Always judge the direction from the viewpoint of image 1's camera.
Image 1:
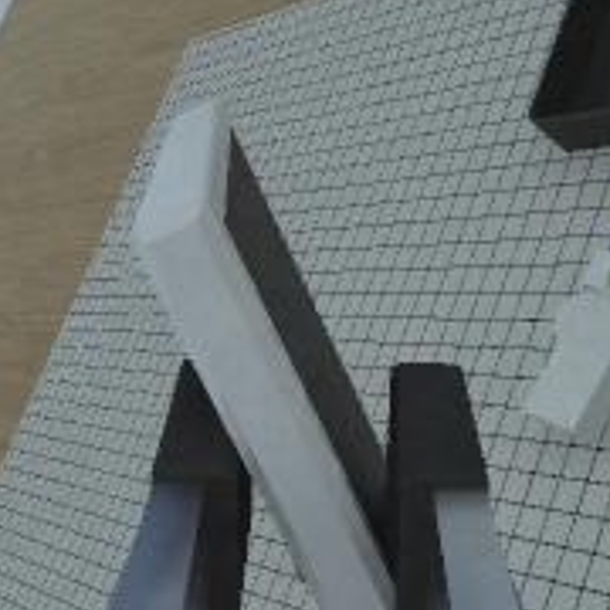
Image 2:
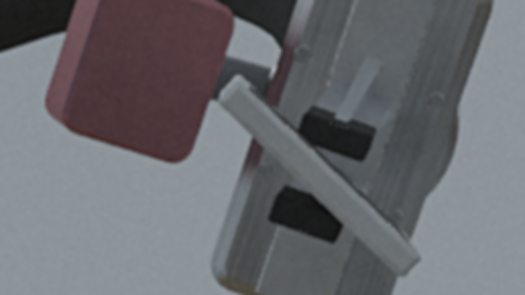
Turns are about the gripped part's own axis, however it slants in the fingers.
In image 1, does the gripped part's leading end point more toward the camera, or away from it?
away
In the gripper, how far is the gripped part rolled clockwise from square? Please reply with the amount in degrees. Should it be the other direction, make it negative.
-24.9
